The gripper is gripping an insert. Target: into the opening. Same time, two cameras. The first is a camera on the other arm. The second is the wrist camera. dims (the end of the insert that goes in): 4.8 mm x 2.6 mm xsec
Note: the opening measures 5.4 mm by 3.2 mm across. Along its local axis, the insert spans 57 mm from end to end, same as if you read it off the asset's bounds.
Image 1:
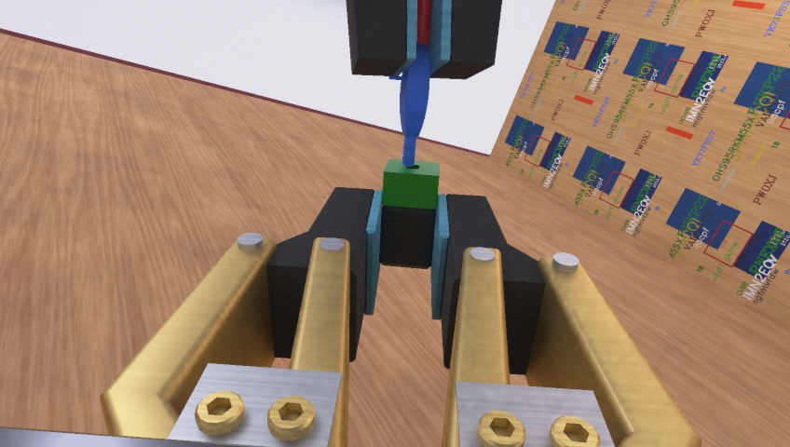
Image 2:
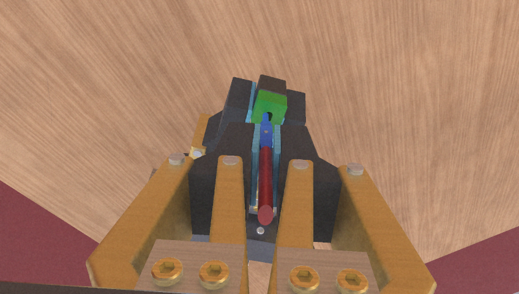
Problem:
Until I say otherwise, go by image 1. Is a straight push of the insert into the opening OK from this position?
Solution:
Not yet. Tilt the insert's tail end 3 deg closer to the camera, pivoting on its tip. Turn it 13 deg clockwise, as seen from its tail end. Shift the insert 1.2 mm right. Then push it straight in.
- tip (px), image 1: [408, 164]
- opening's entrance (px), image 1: [412, 166]
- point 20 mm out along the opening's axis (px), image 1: [418, 82]
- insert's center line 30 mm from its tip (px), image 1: [418, 34]
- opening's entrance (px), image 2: [268, 117]
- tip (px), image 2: [265, 117]
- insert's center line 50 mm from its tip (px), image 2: [265, 199]
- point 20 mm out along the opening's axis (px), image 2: [267, 145]
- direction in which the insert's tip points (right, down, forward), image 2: [0.01, -0.59, 0.80]
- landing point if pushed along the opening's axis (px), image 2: [265, 116]
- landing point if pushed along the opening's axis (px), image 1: [407, 166]
